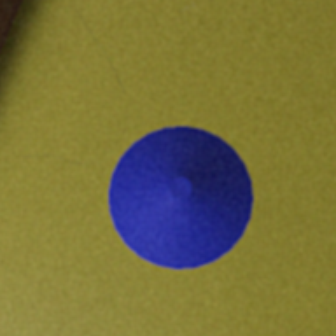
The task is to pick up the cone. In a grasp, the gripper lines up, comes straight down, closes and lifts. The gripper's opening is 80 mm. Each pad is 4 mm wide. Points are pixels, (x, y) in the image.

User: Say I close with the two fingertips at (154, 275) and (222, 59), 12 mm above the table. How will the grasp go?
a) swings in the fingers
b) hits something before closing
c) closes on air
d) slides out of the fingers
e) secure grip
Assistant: d
